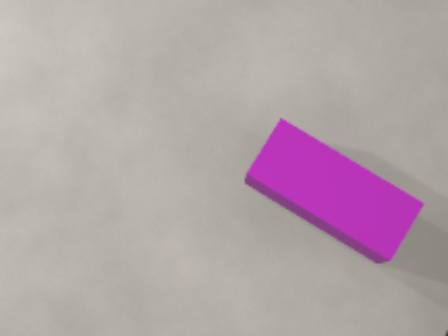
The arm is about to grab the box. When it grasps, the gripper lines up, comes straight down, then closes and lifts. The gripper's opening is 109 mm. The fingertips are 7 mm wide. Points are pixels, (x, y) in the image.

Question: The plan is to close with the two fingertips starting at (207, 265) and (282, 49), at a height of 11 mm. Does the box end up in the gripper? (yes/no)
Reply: no
